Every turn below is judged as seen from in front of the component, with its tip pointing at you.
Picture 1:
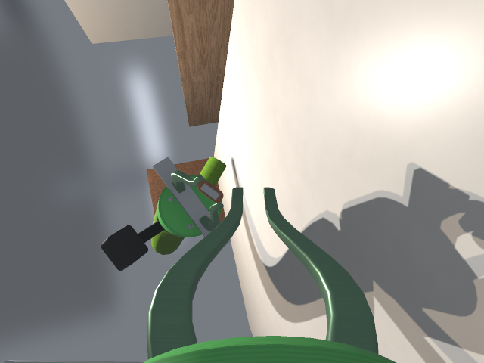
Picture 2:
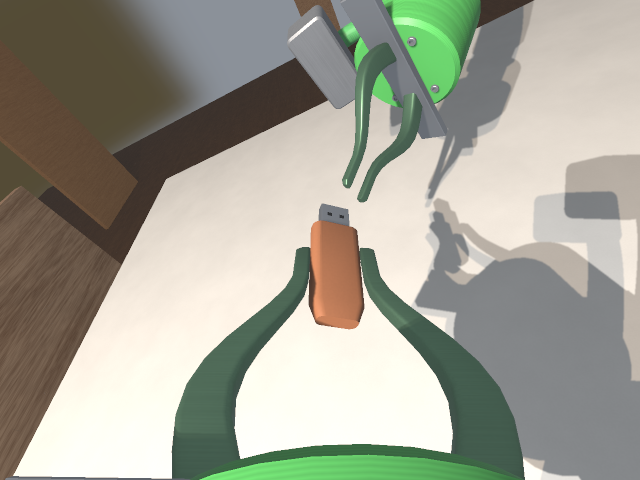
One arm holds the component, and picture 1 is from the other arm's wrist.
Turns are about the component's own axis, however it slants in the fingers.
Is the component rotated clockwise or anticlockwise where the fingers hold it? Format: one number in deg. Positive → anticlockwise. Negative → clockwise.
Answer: 17
